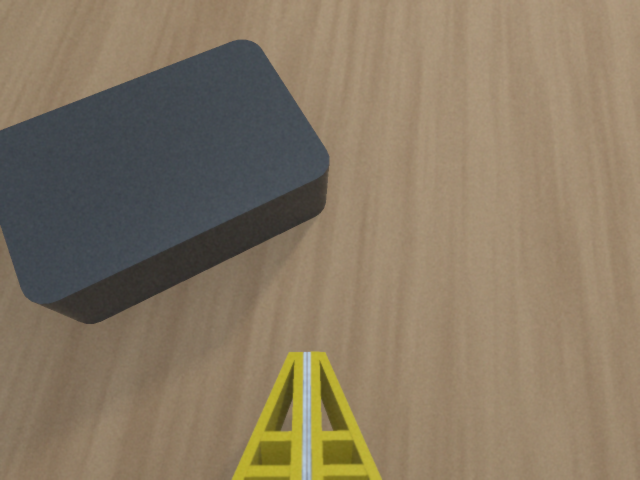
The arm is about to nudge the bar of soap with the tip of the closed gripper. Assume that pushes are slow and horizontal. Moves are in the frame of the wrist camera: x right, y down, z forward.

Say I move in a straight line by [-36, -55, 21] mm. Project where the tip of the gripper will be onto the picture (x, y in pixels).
[194, 175]

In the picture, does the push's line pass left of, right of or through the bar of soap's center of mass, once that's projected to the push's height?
Right of it

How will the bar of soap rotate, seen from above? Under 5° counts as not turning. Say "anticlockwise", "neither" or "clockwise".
anticlockwise

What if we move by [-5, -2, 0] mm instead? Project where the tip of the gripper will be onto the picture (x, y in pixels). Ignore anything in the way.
[289, 362]

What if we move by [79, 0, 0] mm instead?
[598, 368]

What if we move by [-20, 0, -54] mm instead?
[162, 470]

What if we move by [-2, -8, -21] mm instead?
[293, 360]

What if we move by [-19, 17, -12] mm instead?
[228, 452]
